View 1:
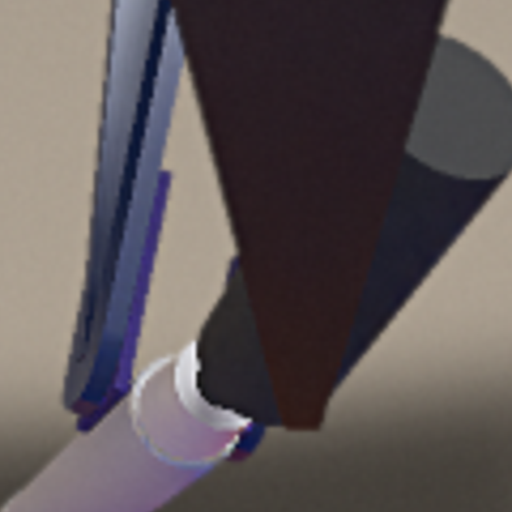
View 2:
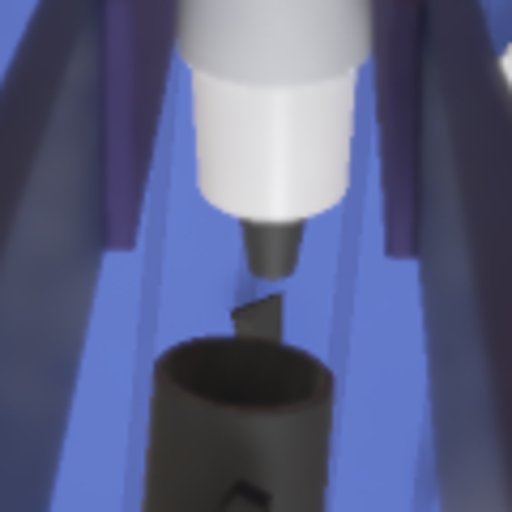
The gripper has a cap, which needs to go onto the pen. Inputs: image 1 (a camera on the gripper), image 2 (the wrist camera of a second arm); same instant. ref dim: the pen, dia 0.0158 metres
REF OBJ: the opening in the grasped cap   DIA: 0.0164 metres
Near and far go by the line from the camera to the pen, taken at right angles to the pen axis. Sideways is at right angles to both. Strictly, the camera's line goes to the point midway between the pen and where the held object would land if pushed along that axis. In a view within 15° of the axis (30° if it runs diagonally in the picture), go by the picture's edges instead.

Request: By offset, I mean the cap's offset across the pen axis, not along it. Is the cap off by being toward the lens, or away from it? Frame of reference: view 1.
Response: Toward the lens, 7.5 mm.
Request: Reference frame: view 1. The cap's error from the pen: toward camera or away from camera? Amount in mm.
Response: Toward camera, 7.5 mm.
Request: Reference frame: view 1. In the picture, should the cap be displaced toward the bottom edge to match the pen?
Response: No
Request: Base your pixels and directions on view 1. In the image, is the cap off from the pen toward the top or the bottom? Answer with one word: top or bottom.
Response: bottom
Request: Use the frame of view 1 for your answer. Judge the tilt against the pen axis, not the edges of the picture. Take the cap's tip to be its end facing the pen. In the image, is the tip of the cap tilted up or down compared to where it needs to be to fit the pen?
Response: down
